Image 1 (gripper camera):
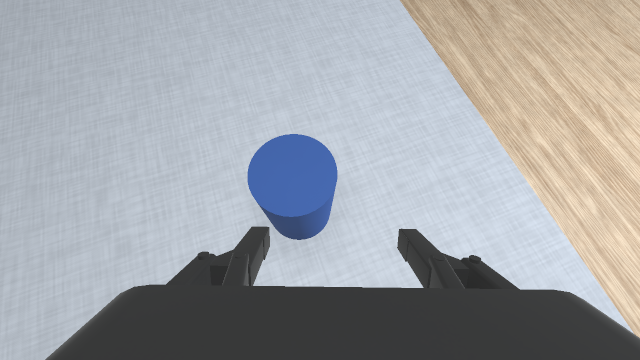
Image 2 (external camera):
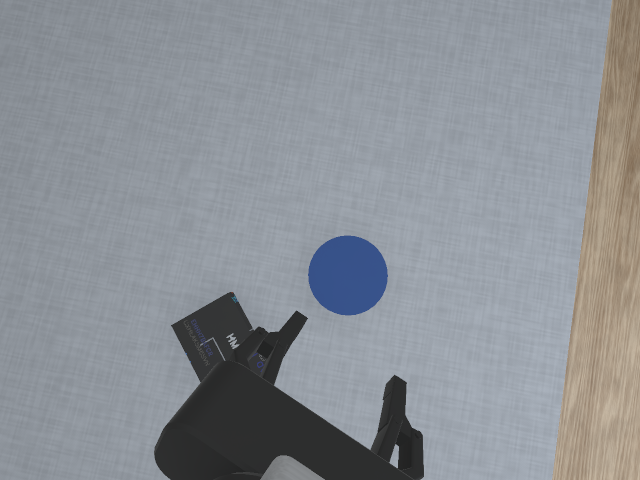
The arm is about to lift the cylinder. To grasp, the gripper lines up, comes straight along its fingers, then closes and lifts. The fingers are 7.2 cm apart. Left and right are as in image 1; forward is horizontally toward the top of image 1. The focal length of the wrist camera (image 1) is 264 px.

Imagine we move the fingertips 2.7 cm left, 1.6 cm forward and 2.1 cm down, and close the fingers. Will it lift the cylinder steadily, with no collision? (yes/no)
no

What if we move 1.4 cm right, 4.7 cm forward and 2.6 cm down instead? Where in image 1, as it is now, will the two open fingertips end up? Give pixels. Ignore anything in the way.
[299, 176] and [399, 178]

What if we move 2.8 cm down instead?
[276, 243] and [385, 245]

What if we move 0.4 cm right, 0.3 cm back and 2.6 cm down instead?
[282, 248] and [393, 250]

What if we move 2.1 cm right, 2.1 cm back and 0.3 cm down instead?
[306, 276] and [438, 278]

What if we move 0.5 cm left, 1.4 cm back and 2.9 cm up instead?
[246, 256] and [410, 259]

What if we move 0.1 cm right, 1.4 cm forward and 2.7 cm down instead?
[279, 222] and [385, 224]

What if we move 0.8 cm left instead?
[255, 236] and [384, 238]

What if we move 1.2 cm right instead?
[291, 236] and [419, 238]
